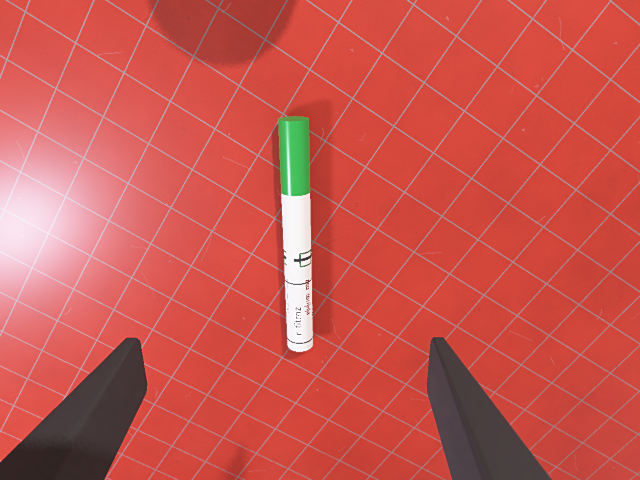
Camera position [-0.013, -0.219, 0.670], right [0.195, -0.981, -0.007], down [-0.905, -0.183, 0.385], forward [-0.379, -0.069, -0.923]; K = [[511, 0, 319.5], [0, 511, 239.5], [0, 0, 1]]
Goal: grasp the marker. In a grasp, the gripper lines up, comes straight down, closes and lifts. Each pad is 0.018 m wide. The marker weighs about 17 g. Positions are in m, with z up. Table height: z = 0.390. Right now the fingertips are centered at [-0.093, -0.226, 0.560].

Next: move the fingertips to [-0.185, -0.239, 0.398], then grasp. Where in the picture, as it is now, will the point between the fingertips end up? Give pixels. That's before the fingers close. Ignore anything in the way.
[300, 328]

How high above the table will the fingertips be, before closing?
0.008 m

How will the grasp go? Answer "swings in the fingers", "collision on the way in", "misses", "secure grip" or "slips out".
secure grip

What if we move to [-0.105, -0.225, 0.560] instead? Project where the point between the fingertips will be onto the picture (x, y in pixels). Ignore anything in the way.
[277, 396]
